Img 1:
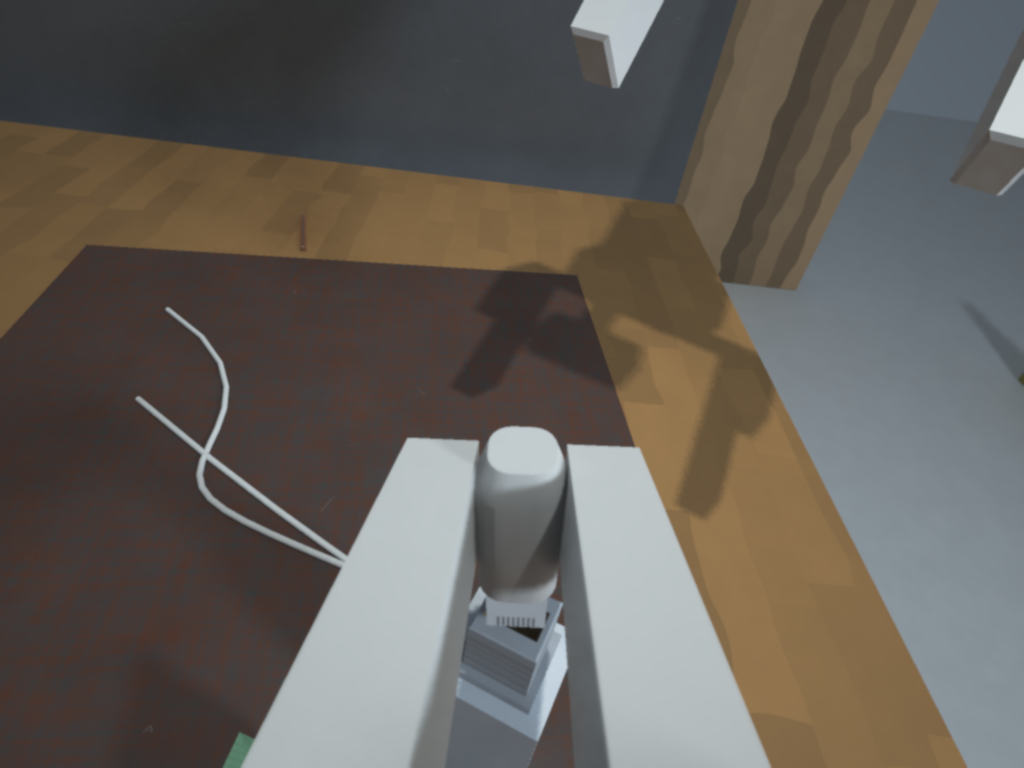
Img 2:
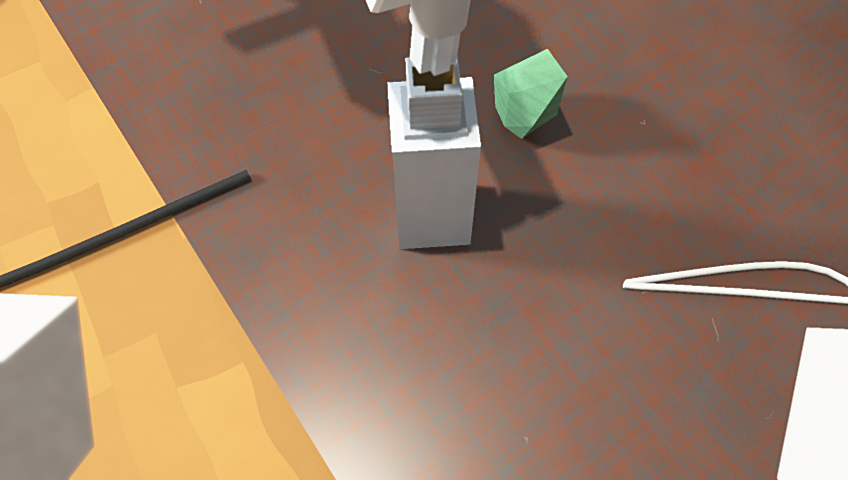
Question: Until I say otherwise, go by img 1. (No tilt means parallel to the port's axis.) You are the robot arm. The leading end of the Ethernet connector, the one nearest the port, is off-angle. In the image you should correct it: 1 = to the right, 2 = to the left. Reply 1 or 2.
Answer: 2
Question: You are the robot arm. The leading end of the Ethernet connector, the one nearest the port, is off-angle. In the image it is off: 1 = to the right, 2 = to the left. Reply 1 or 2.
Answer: 1
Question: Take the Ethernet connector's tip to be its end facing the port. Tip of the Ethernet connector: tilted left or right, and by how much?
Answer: Right by 5.7°
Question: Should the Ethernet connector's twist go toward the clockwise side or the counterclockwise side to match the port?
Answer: clockwise
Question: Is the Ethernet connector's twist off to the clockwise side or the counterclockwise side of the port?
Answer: counterclockwise
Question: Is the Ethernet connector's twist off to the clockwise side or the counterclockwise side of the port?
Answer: counterclockwise
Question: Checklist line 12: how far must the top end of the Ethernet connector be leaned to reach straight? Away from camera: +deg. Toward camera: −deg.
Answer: 2.7°
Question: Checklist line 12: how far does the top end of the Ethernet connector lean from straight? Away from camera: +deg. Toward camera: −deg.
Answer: -2.7°
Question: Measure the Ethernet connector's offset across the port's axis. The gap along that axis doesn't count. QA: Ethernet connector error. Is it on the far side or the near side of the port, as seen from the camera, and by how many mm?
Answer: Near side, 2 mm
